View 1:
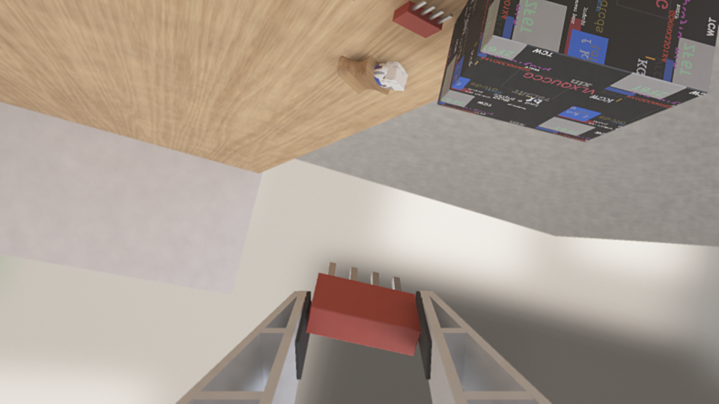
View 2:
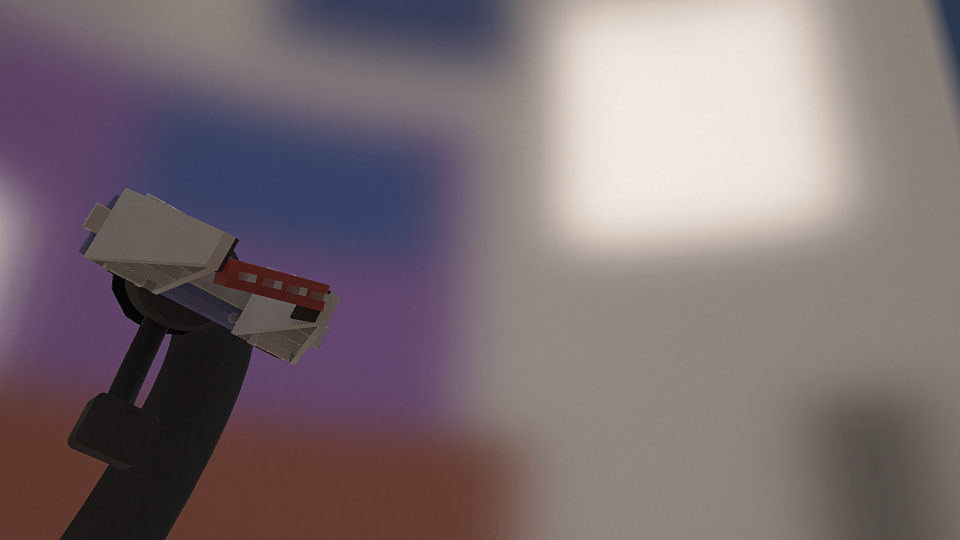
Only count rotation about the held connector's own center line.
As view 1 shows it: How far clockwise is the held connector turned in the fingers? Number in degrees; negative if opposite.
14
